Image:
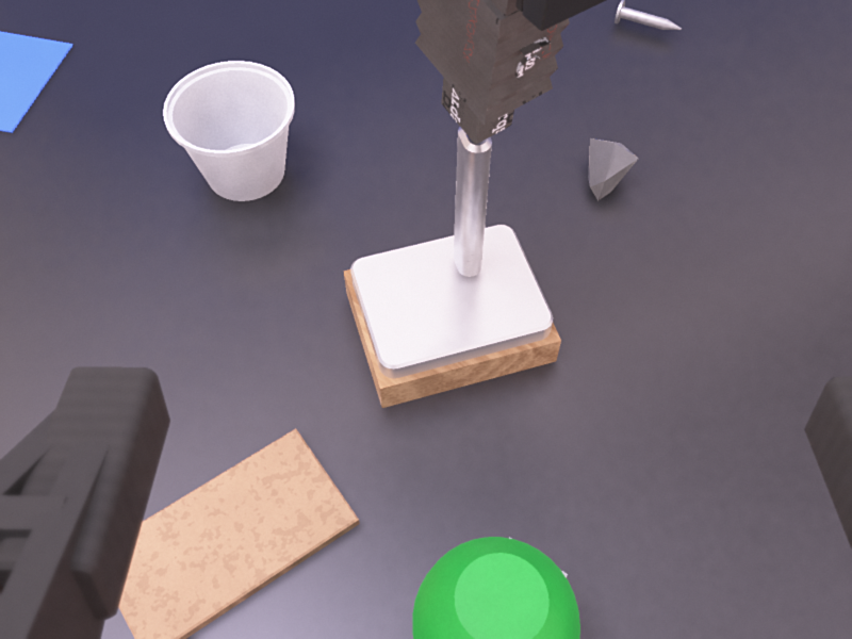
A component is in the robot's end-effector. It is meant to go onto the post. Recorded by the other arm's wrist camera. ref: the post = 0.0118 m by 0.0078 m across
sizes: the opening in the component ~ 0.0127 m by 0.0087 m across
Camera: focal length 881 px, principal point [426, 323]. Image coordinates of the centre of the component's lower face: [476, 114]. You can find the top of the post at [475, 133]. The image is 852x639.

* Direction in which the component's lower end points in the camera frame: [-0.04, 0.41, 0.91]
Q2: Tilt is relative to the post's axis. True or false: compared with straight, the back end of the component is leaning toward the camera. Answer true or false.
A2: true
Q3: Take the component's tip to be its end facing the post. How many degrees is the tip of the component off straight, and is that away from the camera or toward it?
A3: 9°, away from the camera
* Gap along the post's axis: 7 mm
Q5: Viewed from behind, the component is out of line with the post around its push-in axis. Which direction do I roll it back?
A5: Clockwise
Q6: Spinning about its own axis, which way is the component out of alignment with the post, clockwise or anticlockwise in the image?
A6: It's out anticlockwise.
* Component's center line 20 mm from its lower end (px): [483, 61]
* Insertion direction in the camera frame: [0.00, 0.54, 0.84]
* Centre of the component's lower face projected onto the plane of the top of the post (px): [475, 133]
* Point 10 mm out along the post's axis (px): [476, 105]
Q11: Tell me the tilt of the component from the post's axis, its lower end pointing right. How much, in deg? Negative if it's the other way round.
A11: -3
